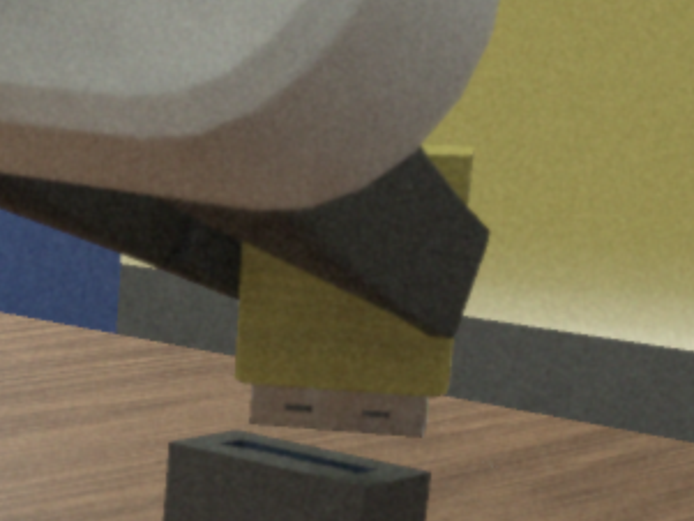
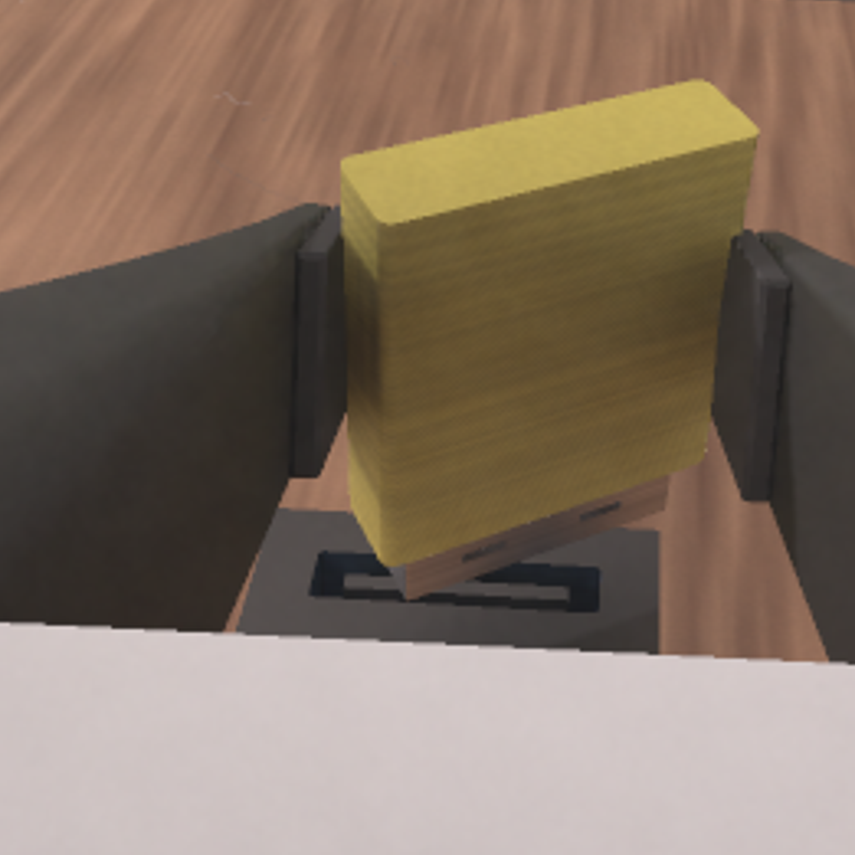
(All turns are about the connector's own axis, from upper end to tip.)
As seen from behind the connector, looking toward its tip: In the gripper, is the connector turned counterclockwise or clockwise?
Counterclockwise
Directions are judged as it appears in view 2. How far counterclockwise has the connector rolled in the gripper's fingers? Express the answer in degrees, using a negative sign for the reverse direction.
+28
